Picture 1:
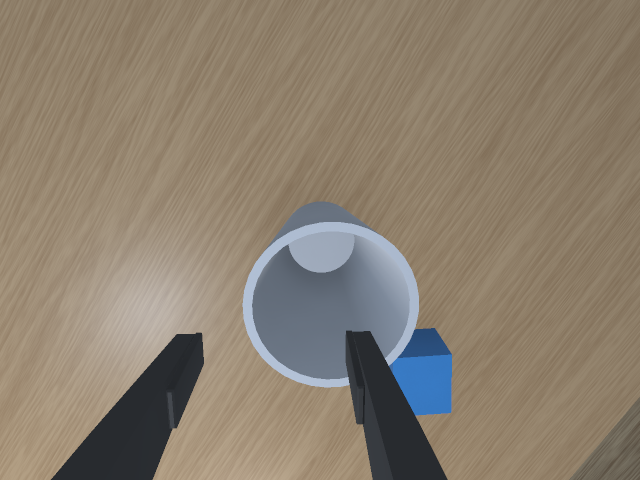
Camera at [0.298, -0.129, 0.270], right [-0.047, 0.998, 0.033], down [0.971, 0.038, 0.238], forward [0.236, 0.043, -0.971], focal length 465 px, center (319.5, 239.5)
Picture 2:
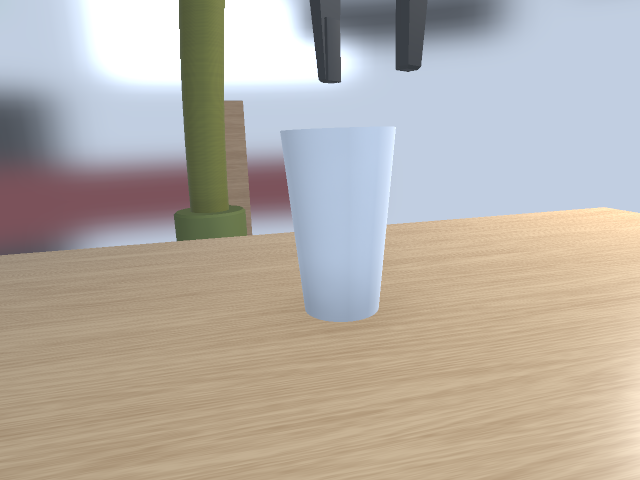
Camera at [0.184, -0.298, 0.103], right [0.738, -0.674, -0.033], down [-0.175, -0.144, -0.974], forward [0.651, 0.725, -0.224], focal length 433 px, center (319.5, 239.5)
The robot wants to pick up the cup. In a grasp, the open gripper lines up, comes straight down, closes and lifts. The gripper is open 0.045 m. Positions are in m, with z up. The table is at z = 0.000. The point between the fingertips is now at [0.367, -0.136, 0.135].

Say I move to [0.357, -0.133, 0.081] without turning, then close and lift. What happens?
It's held firmly, and lifts cleanly.
